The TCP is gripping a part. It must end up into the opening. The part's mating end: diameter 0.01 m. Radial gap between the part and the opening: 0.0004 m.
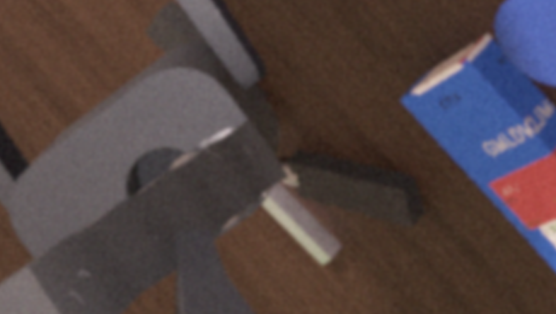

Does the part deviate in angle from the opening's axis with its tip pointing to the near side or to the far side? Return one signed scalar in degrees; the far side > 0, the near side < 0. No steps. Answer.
-8.1

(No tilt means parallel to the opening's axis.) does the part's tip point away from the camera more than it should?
no

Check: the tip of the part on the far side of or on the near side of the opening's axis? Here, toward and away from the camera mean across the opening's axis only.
near side

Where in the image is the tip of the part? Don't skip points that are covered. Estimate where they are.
(240, 165)

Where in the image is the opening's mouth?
(167, 189)

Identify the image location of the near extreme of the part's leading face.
(251, 132)

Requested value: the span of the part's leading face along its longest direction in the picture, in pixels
74 px

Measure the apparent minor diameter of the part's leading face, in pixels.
66 px

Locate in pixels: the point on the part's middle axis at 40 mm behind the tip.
(96, 270)

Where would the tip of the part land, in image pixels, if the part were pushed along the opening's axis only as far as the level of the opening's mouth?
(241, 160)

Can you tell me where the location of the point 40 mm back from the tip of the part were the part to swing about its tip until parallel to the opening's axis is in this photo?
(212, 266)

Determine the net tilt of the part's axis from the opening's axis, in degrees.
17.3°
